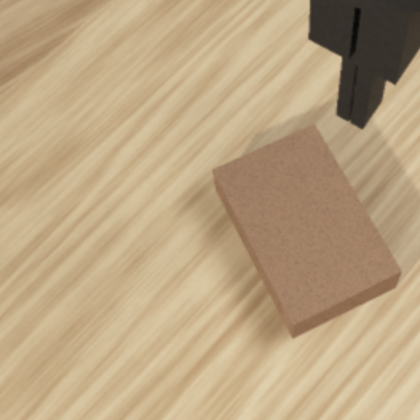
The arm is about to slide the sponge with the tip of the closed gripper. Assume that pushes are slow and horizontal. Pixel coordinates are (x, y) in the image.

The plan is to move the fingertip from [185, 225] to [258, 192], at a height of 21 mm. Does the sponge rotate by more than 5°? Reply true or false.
true
